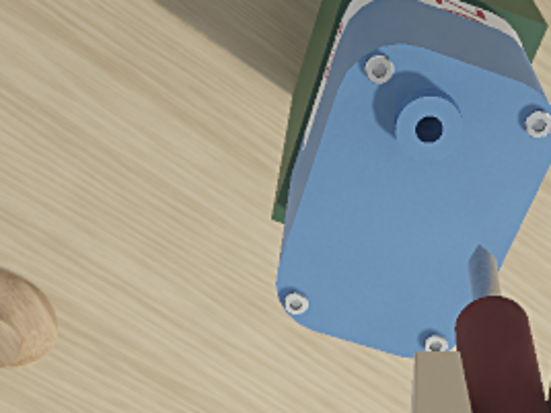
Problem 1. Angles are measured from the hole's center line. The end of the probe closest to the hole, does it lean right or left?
It leans right.

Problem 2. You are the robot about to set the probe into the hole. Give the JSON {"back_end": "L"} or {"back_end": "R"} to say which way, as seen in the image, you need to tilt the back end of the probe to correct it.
{"back_end": "R"}

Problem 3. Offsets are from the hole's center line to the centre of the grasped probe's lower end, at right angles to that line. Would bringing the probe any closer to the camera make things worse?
No

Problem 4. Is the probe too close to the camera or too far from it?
Too far

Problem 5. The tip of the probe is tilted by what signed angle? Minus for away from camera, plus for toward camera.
-2°

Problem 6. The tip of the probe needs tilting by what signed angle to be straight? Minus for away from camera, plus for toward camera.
+2°

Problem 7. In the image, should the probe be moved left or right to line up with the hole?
Left

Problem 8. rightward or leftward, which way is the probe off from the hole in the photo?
rightward

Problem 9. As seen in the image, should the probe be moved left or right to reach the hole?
Left
